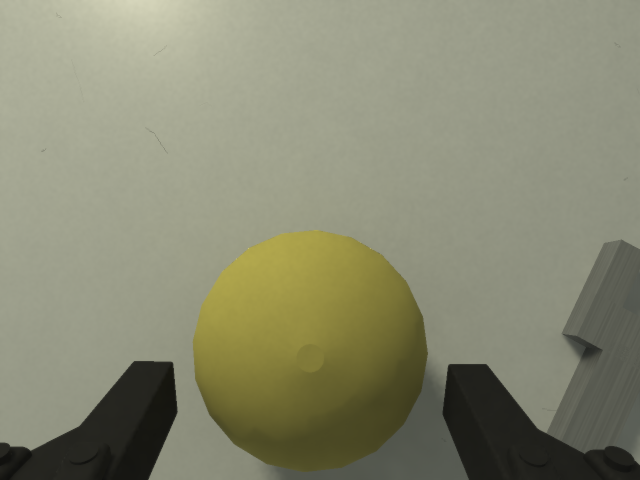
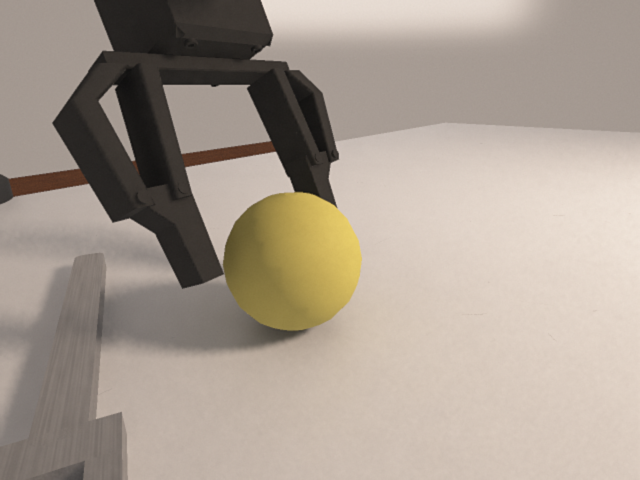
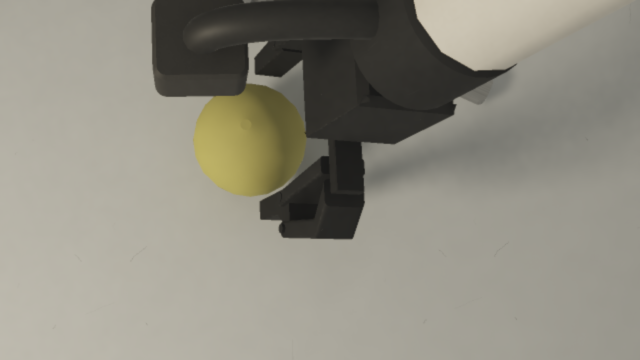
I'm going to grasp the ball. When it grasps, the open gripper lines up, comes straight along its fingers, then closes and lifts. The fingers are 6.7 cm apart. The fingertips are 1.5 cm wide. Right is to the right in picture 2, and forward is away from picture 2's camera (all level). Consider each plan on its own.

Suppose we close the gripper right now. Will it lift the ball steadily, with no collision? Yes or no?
Yes

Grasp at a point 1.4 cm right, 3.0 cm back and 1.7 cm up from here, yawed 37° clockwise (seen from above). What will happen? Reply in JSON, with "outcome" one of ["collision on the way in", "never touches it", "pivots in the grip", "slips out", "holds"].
{"outcome": "slips out"}

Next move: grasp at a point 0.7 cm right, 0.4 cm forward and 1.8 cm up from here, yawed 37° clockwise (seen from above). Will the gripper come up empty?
Yes.
